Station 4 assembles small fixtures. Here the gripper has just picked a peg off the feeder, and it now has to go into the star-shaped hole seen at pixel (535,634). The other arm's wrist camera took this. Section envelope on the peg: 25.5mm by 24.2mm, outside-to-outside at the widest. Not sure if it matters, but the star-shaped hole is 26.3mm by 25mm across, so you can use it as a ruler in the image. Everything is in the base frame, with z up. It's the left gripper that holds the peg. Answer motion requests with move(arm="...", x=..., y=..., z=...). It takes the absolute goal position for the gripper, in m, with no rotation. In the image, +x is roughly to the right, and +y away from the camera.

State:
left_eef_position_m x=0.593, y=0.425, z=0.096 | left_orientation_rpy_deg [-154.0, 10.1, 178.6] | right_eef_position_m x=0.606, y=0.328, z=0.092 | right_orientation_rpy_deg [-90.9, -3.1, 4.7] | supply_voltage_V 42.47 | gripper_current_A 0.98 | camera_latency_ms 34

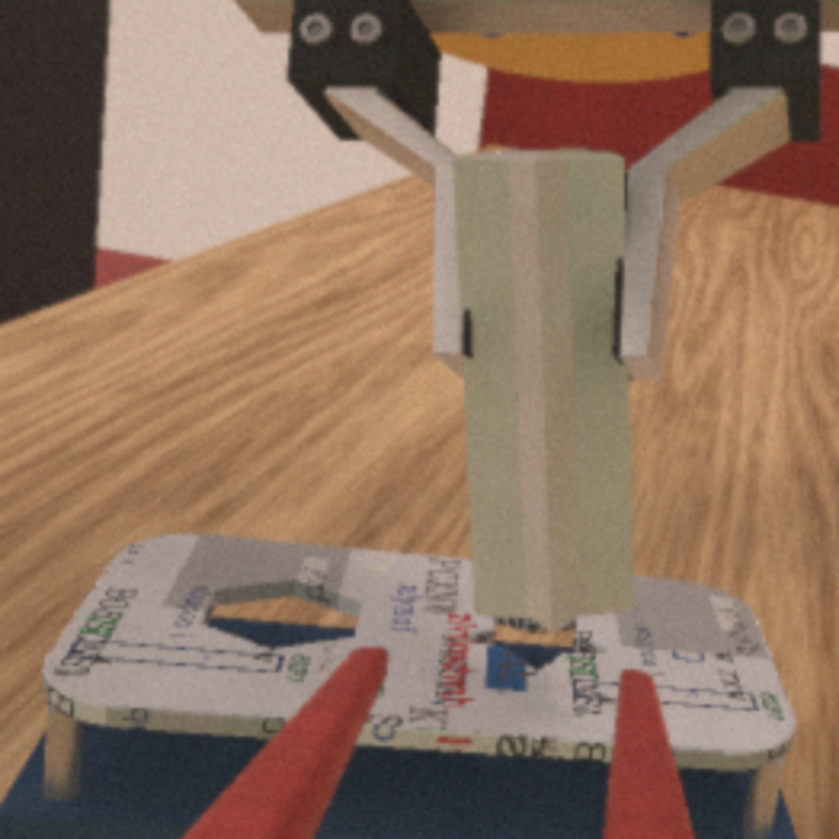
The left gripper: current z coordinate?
0.096 m

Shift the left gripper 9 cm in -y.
move(arm="left", x=0.593, y=0.335, z=0.096)
